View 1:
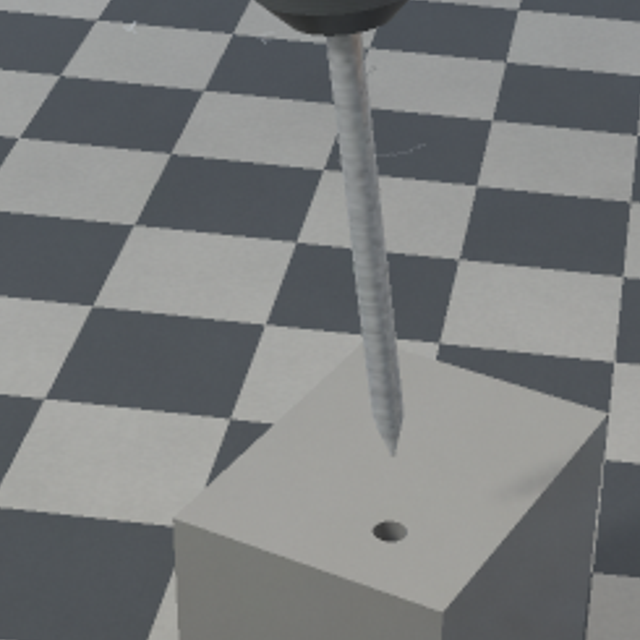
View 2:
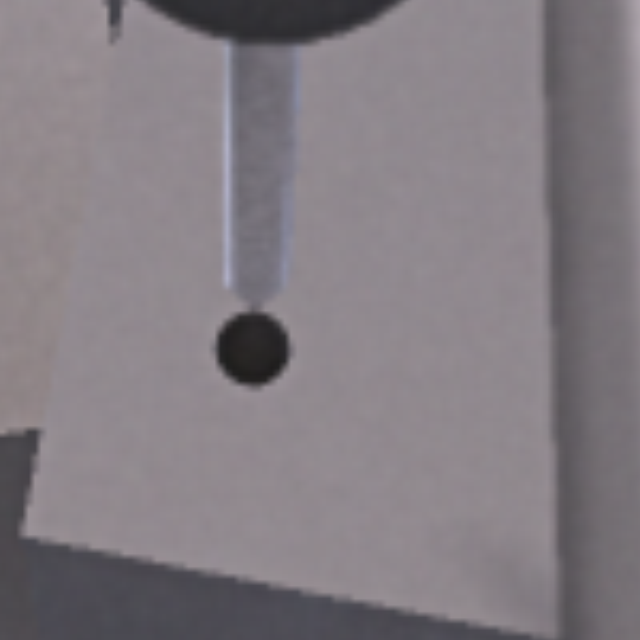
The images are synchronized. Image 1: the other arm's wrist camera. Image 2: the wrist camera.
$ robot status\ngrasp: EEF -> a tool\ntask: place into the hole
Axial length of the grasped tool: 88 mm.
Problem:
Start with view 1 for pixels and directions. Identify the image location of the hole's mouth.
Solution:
[390, 531]

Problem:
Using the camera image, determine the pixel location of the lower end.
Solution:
[392, 455]

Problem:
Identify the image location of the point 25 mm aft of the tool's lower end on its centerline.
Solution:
[353, 120]

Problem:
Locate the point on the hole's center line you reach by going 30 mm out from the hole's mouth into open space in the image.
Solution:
[403, 151]

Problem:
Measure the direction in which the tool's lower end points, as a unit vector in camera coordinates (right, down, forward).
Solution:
[0.06, 0.79, 0.60]

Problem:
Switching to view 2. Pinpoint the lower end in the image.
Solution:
[255, 305]

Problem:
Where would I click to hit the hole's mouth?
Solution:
[252, 348]

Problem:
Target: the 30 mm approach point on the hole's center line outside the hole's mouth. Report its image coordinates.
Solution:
[264, 125]

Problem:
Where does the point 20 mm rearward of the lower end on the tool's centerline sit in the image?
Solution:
[263, 64]

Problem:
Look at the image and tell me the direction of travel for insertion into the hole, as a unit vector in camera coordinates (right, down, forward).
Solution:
[0.03, 0.43, 0.90]

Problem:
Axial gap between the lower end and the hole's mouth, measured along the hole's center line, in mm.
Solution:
7 mm

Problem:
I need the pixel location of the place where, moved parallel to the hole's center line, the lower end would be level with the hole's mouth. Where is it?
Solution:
[252, 348]

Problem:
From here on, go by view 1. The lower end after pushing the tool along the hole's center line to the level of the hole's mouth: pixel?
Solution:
[390, 531]

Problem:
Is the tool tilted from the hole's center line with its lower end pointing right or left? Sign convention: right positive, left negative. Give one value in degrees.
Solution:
+7

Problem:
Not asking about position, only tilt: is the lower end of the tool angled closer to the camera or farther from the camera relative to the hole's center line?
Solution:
closer

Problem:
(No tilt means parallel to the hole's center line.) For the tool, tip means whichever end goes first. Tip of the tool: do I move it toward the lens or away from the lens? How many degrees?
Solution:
Away from the lens, 2°
